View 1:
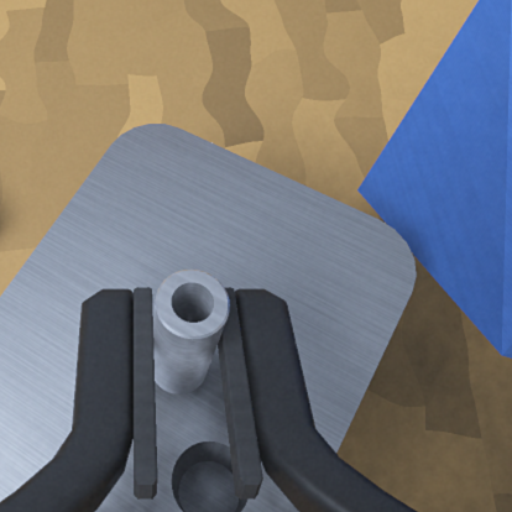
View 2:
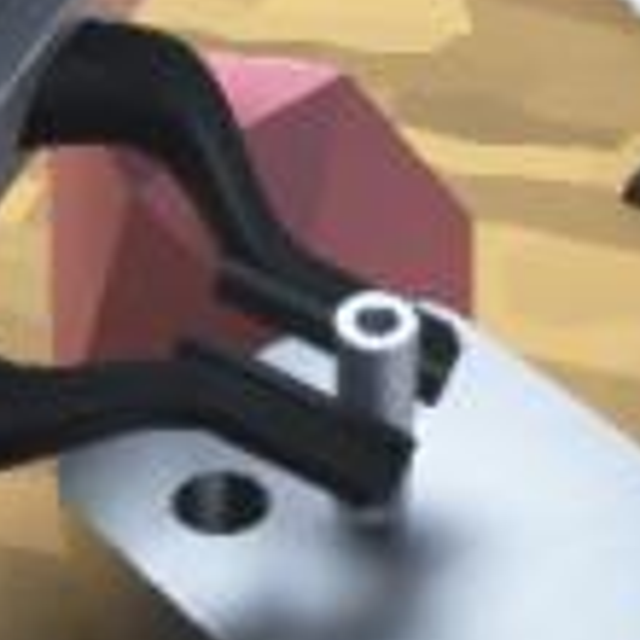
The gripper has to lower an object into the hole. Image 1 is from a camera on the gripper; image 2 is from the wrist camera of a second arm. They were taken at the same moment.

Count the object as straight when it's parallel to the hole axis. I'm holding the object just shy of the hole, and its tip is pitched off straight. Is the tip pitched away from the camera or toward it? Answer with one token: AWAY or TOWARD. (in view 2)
AWAY
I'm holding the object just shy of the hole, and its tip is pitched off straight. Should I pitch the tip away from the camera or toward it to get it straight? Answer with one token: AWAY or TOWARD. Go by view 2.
TOWARD
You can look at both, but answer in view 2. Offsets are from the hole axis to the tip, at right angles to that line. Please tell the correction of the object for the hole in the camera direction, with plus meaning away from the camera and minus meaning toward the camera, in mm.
+2 mm
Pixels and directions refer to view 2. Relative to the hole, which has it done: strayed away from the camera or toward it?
toward
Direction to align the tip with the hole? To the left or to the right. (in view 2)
Left
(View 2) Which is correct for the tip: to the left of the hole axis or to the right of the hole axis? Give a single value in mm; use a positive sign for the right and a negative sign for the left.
15
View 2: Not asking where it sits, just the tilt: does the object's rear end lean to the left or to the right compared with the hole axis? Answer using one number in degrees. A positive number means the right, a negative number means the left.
1
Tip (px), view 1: (178, 365)
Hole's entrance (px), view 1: (210, 482)
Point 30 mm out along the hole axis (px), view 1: (214, 459)
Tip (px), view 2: (370, 495)
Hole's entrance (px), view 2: (220, 502)
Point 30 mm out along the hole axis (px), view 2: (209, 249)
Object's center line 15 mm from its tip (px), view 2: (374, 383)
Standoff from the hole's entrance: 2 mm
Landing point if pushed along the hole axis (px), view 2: (370, 513)
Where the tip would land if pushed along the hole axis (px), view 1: (179, 369)
